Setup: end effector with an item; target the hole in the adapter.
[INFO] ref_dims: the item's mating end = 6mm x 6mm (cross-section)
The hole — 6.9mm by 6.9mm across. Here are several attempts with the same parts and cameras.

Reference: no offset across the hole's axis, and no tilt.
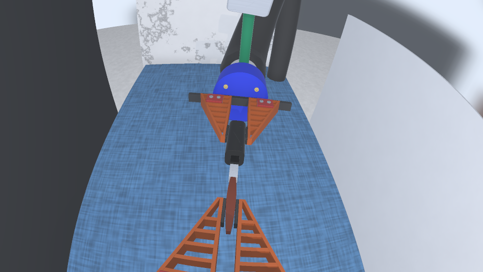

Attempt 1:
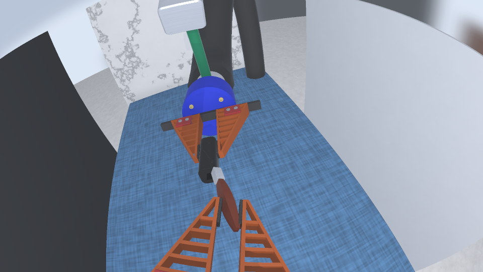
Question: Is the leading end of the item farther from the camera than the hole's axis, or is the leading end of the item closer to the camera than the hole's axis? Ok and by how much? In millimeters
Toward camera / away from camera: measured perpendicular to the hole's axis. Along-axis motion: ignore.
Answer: Closer, 8.4 mm
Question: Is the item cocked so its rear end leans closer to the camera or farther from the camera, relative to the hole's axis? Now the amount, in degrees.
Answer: Closer, 3°
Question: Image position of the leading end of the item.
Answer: [215, 170]

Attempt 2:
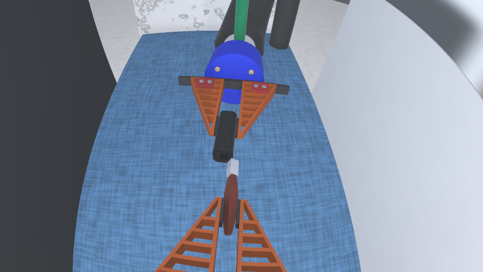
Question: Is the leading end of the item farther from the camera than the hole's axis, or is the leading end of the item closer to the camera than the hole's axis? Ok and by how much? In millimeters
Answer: Closer, 0.9 mm
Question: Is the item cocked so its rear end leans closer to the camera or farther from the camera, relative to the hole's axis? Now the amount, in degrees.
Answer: 0°
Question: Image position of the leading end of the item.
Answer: [233, 161]
